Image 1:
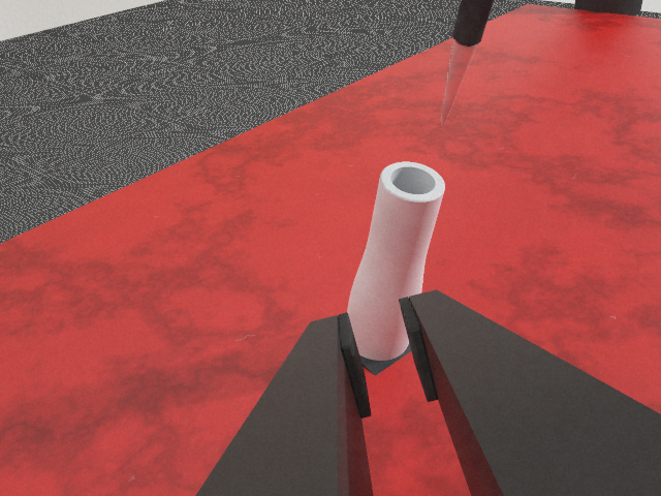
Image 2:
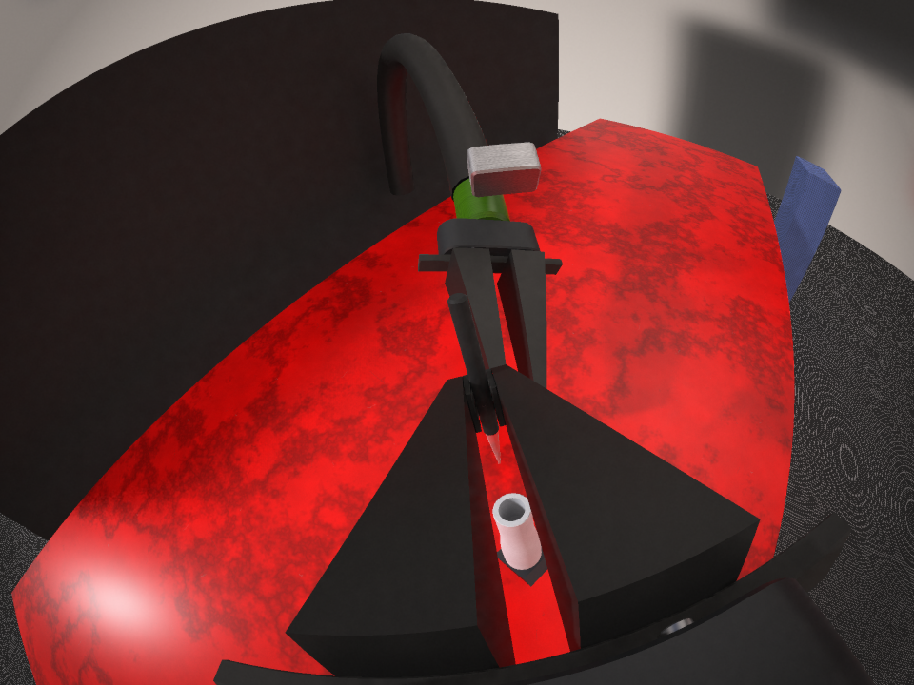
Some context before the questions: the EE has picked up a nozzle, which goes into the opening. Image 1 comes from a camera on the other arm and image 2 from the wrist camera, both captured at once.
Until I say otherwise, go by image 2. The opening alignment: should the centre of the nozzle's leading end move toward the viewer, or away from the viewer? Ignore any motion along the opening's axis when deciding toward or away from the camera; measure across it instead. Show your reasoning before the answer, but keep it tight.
Image 2: leading end at (499, 463), opening at (511, 509)
Image 1: leading end at (442, 124), opening at (412, 180)
Let g be the gap along the axis, d the offset away from image 2's camera, and s the offset to the right in image 2
s ≈ 0.0 mm
In image 2 it looks 22.8 mm out along the axis: 0.44 g + 0.9 d = 22.8
In image 1 it looks 15.6 mm out along the axis: 0.82 g - 0.55 d - 0.19 s = 15.6
Solving: g = 27.1 mm, d = 12.1 mm
So: toward

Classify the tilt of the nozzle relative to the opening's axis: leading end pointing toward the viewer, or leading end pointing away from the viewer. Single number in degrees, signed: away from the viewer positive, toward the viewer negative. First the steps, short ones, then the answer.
Leading end at (499, 463)
50 mm back along its center line: (479, 383)
If it were straight, that would be at (480, 390)
The difference has a component of 6.7 px away from the viewer
At about 1.86 px/mm, that's 6.7 / 1.86 = 3.6 mm
Its back end leans asin(3.6 / 50) = 4° that way, so its leading end points toward the viewer
So: -4

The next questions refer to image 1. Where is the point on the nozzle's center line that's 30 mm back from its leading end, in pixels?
(473, 13)

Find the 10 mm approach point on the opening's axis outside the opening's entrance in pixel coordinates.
(419, 152)

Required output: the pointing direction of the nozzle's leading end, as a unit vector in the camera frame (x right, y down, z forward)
[-0.10, 0.68, 0.73]

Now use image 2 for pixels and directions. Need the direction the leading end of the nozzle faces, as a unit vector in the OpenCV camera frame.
[0.24, 0.82, 0.52]

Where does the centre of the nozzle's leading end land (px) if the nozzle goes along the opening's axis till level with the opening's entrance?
(506, 489)

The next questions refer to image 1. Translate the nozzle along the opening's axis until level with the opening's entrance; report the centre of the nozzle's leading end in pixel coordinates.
(421, 206)
